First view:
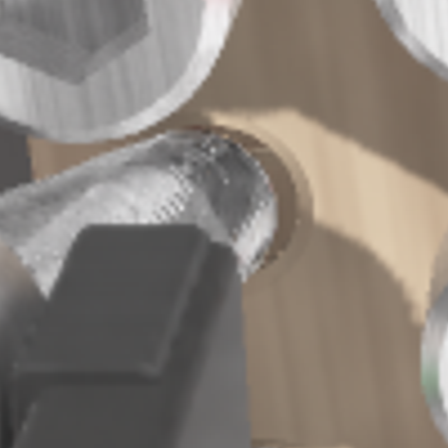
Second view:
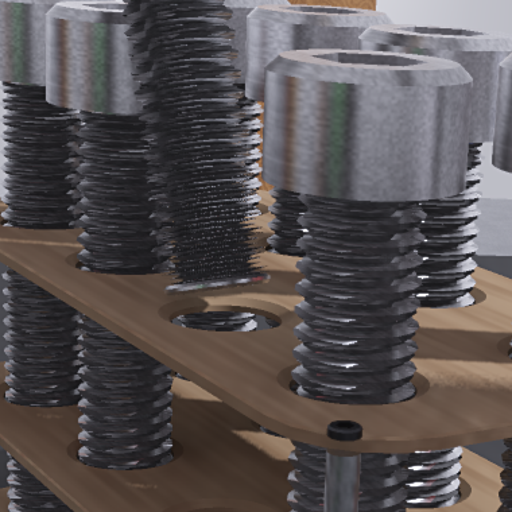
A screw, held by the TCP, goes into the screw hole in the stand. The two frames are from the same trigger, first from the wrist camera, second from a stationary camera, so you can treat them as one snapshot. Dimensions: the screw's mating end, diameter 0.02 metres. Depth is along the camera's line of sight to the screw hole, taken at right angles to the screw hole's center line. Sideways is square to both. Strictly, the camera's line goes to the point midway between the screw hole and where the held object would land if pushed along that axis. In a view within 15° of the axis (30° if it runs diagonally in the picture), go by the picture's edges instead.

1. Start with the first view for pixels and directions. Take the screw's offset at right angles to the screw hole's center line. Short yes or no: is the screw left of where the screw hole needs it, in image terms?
Yes
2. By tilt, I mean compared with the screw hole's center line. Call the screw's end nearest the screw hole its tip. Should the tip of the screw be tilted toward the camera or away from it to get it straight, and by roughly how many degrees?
Toward the camera, 14.4°
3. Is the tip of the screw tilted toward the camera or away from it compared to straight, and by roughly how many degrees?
Away from the camera, 14.4°
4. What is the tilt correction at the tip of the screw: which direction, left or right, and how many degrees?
Left, 9.5°
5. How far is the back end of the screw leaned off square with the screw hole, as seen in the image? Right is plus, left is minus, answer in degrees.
-9.5°
